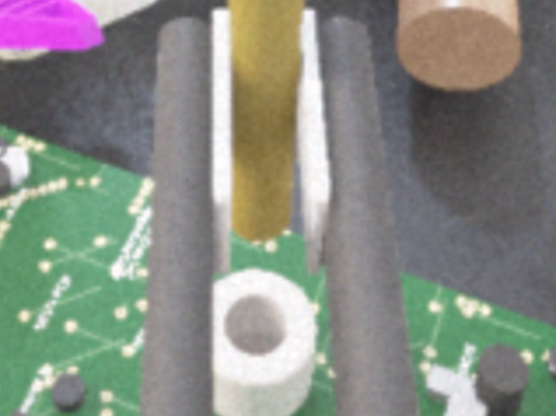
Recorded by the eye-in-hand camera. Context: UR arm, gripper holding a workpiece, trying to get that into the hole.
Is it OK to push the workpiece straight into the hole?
Yes. It's lined up and straight, so guide it straight in.
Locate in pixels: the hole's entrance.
(255, 324)
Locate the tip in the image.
(259, 214)
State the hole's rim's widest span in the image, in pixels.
67 px
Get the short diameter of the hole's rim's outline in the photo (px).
62 px
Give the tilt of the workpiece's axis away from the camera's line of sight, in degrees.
34.1°
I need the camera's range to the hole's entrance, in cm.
17.3 cm
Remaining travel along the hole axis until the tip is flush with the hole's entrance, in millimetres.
25.3 mm
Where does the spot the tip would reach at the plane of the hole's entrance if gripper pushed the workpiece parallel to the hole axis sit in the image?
(255, 325)
